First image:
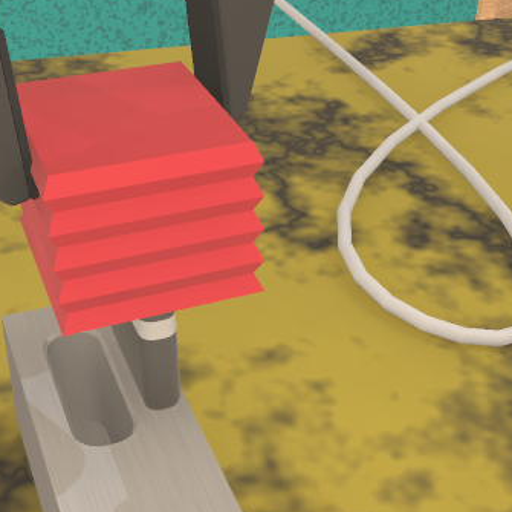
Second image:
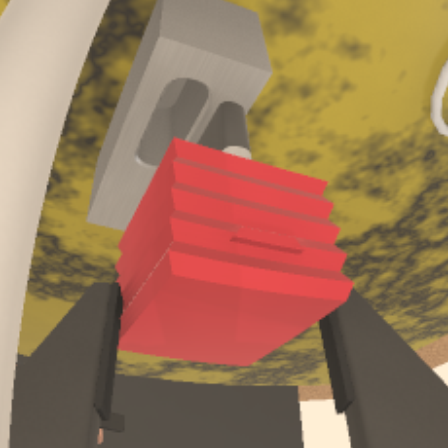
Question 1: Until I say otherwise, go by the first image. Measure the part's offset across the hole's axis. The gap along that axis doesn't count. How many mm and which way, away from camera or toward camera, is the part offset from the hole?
3.1 mm away from the camera.

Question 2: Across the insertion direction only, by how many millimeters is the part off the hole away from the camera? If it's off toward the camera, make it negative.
+3.1 mm

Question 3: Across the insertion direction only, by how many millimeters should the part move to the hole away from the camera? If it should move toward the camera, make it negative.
-3.1 mm

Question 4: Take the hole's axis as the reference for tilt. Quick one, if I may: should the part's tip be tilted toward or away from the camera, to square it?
Away

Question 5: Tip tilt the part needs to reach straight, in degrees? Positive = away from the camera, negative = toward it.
+2°

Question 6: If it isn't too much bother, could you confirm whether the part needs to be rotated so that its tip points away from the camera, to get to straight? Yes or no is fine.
Yes

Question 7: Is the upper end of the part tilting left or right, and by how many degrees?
Left, 2 degrees

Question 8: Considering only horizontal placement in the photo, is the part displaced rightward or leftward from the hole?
It's displaced rightward.

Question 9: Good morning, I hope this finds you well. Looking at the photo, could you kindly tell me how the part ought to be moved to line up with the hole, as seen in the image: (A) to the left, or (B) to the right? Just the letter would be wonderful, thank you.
A

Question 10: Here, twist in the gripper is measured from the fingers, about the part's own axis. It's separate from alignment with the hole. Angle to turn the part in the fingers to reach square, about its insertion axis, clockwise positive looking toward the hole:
-22°

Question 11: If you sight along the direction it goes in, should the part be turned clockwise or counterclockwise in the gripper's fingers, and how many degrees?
Counterclockwise, 22 degrees
